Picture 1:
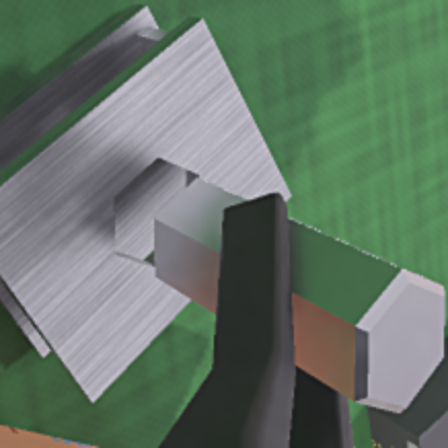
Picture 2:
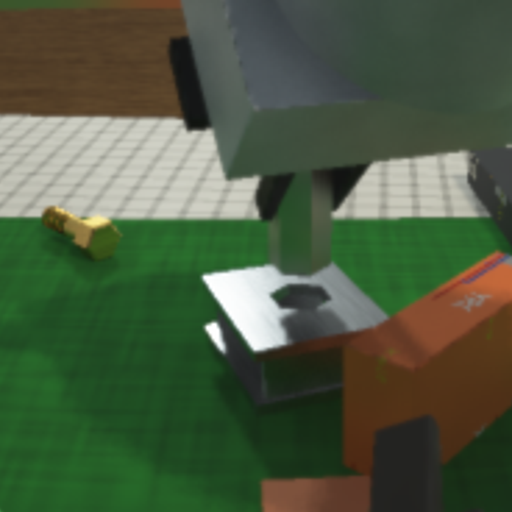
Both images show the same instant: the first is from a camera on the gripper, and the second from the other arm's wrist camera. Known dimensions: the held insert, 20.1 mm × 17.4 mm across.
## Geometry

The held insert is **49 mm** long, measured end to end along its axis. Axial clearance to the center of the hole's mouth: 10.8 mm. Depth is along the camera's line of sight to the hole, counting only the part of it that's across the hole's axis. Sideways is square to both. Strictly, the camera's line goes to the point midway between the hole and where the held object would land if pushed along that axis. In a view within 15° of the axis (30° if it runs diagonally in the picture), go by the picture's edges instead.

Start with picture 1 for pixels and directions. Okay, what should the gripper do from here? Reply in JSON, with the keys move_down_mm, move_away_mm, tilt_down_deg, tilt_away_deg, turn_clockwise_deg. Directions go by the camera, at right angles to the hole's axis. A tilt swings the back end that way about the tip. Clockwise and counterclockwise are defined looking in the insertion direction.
{"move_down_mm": 0.0, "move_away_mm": 0.0, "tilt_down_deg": 0, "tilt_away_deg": 0, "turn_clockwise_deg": 0}
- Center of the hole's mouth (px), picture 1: [158, 213]
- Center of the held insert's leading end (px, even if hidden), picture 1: [193, 232]
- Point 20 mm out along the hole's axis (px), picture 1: [225, 249]
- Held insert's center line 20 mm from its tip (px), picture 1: [268, 271]
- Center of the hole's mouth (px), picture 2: [300, 296]
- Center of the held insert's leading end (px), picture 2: [300, 265]
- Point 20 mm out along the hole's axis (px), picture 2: [300, 239]
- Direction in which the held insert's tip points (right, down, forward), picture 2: [-0.04, 0.94, 0.34]
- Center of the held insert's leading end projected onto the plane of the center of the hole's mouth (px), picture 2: [300, 296]
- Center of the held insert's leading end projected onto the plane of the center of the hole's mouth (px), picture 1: [158, 213]

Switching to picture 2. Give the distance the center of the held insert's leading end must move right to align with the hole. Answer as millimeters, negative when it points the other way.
-0.1

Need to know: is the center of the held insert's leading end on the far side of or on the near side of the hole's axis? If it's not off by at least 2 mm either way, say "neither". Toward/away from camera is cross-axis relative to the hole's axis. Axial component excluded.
neither
